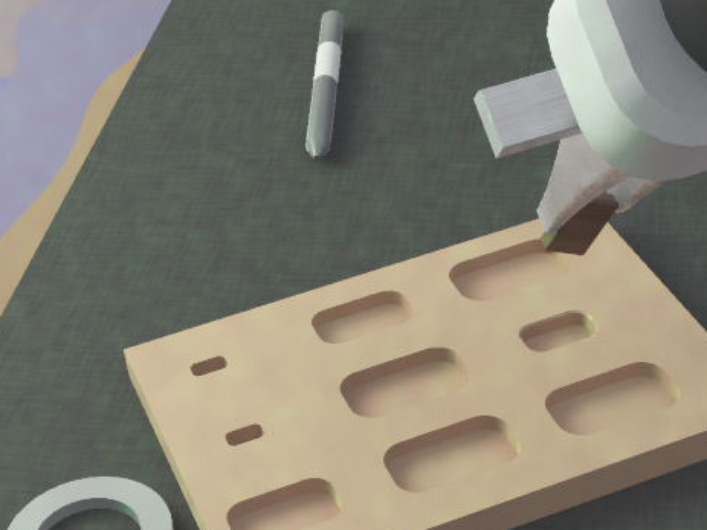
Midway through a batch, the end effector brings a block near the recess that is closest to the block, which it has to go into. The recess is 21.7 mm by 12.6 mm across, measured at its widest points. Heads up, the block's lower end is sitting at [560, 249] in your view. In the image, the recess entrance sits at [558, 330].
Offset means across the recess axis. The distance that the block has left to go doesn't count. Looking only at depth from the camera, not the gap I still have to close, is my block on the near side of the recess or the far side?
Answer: It's on the far side.
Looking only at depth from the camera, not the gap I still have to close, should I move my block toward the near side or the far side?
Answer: Toward the near side.
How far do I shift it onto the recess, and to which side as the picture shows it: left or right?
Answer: 1 mm to the left
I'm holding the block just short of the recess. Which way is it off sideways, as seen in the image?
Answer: Right.
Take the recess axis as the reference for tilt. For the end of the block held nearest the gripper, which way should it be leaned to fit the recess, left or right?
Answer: left
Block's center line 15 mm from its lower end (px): [586, 211]
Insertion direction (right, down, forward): [0.10, 0.78, 0.62]
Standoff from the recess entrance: 27 mm
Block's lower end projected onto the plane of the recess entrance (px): [562, 321]
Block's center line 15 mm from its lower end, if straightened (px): [558, 206]
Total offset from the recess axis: 4 mm
